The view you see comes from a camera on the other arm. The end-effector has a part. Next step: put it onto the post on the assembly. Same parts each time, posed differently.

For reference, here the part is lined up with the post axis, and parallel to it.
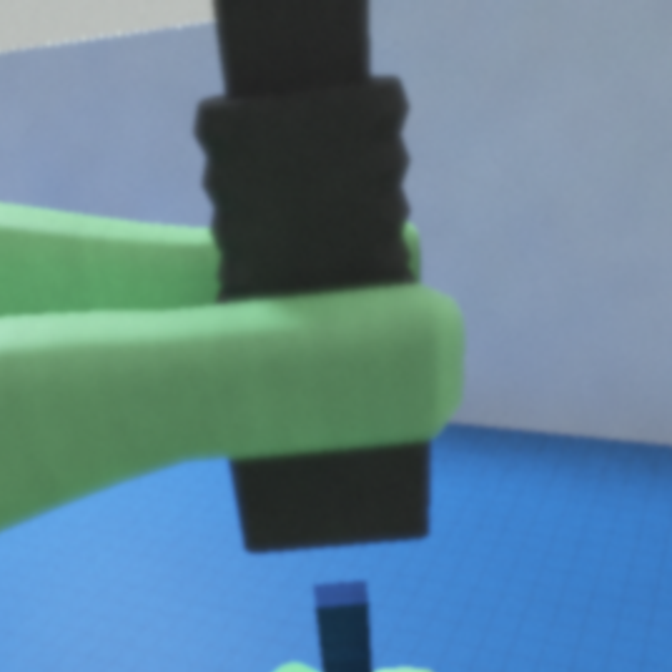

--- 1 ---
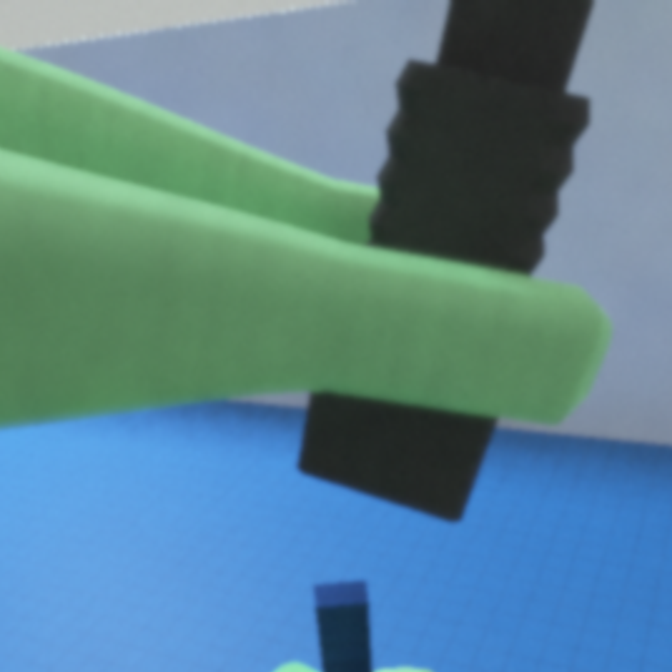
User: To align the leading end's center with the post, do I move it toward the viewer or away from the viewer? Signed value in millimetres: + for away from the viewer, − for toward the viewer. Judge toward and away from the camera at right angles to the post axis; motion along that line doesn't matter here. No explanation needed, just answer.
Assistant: -6.1
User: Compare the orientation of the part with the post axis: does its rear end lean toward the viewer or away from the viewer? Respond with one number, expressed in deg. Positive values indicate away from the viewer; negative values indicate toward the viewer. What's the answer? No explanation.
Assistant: 2
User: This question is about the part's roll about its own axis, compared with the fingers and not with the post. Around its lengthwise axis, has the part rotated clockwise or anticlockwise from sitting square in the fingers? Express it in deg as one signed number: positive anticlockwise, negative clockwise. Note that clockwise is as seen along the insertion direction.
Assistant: -21
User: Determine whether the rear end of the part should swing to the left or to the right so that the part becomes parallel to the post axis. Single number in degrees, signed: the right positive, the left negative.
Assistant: -15
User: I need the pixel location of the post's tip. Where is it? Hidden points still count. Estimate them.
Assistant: [340, 593]

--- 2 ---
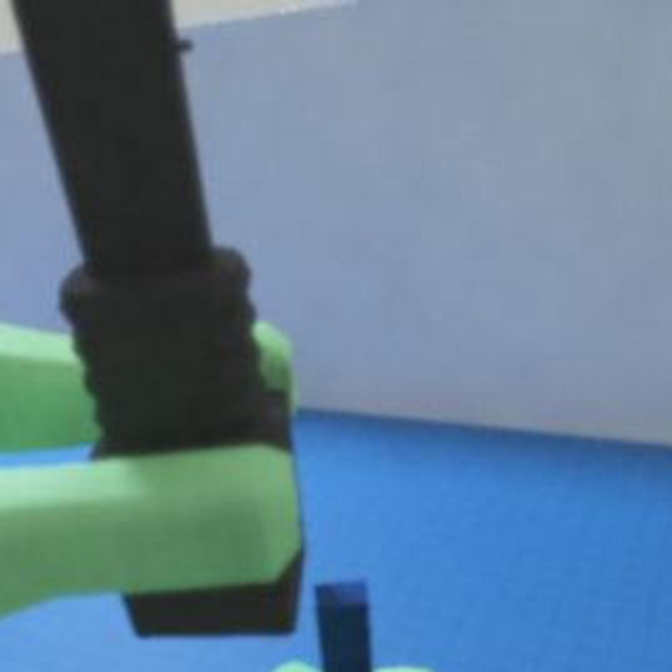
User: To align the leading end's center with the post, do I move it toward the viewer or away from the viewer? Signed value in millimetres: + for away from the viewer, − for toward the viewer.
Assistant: -2.1
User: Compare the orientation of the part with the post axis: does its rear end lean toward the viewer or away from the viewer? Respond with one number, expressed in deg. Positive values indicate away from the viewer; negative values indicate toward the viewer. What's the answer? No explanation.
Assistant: -3
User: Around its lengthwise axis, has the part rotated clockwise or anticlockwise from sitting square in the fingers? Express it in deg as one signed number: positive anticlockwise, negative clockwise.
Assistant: -5
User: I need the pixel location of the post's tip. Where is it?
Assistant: [340, 593]
